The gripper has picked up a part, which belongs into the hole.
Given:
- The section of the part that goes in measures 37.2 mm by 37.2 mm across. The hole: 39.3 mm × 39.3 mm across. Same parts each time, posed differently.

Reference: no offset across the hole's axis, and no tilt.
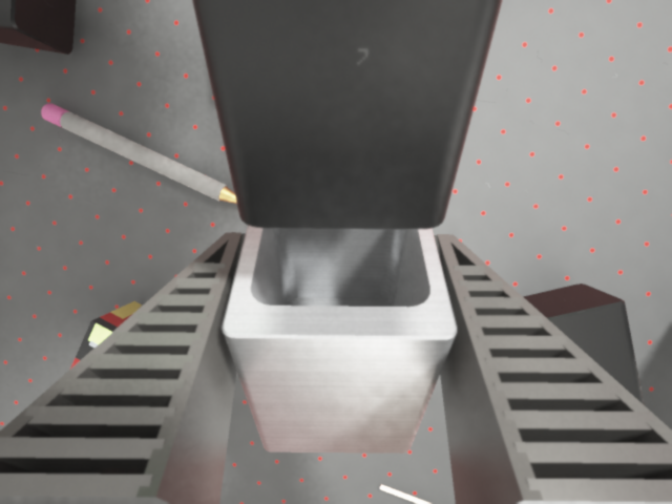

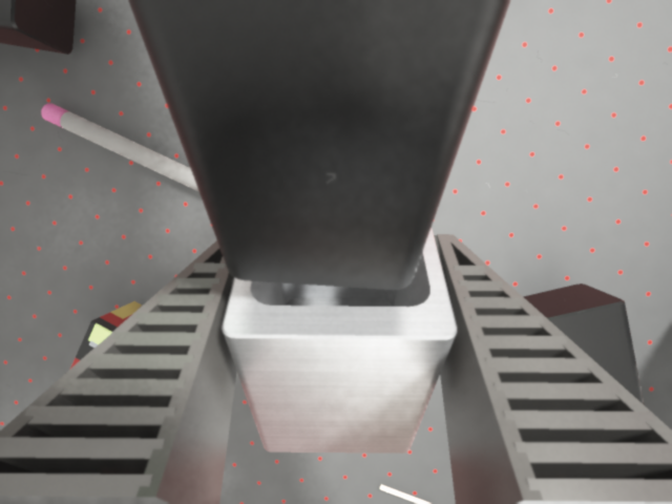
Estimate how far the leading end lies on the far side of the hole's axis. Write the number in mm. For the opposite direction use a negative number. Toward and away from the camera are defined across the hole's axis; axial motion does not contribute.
-2.4
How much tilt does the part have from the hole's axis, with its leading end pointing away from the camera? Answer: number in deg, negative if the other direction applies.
9
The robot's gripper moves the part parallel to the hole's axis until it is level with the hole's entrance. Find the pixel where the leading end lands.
[326, 248]

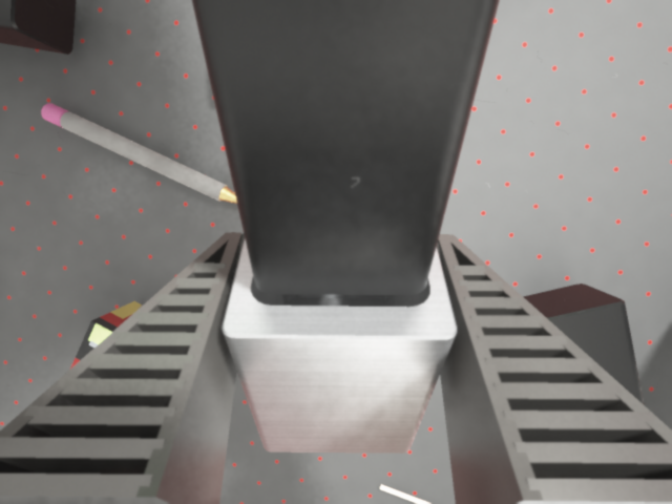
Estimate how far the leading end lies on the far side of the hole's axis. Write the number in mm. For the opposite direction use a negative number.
0.4
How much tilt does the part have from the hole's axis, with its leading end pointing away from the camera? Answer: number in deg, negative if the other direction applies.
0
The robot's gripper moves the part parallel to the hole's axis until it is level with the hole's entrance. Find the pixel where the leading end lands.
[340, 240]

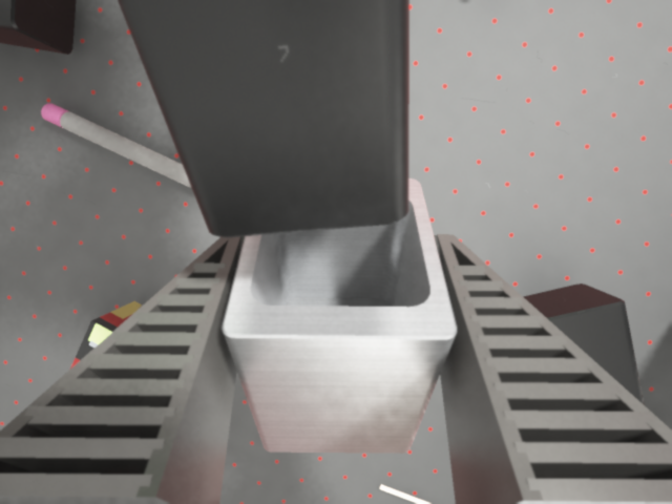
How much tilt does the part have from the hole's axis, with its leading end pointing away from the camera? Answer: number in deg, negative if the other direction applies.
-6
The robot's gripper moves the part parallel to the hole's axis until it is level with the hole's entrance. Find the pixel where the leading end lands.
[315, 241]

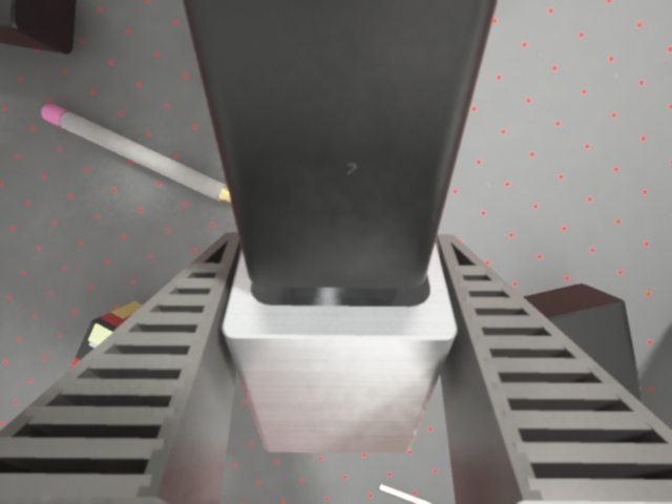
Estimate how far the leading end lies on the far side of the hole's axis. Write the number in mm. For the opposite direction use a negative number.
-0.3
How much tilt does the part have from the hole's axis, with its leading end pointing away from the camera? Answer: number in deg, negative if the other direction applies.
1
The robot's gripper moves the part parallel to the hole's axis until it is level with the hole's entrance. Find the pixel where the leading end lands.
[337, 242]

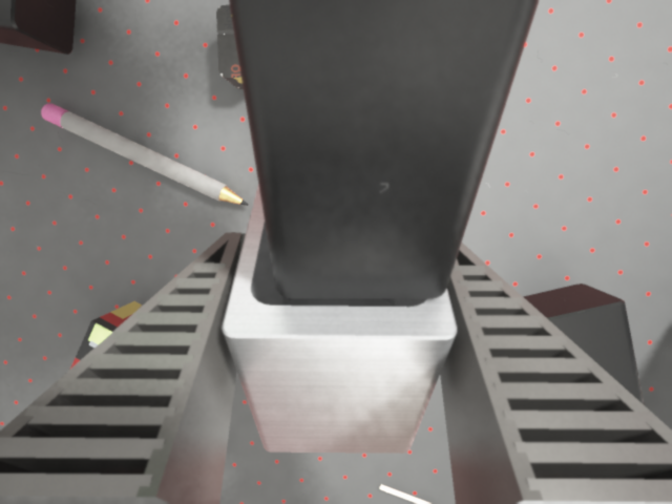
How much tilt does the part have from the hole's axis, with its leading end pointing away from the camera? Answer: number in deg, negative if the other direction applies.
0
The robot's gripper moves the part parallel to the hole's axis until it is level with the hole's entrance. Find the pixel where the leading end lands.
[357, 241]

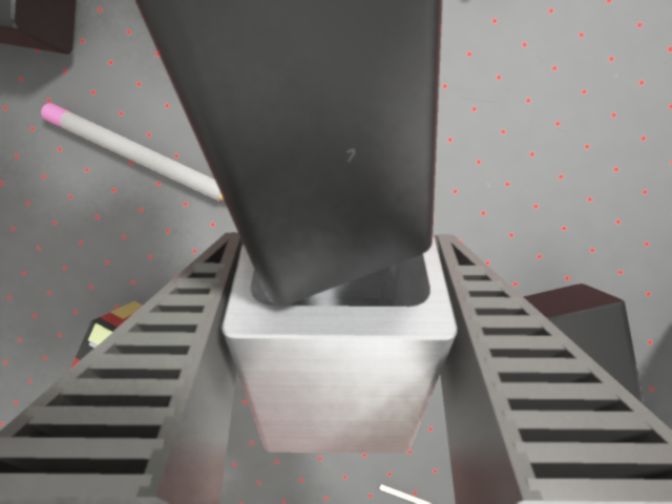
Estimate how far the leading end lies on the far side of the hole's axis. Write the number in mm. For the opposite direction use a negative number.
0.2
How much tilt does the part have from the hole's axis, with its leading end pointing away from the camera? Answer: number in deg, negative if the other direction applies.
1
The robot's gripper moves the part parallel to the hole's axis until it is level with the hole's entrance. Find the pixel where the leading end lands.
[329, 240]

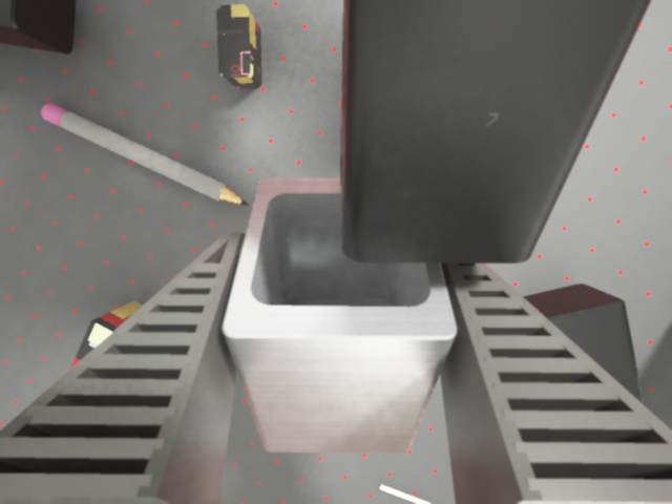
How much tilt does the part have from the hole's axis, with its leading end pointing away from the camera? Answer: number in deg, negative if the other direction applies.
-3
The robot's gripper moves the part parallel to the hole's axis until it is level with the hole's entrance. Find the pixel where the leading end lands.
[416, 242]
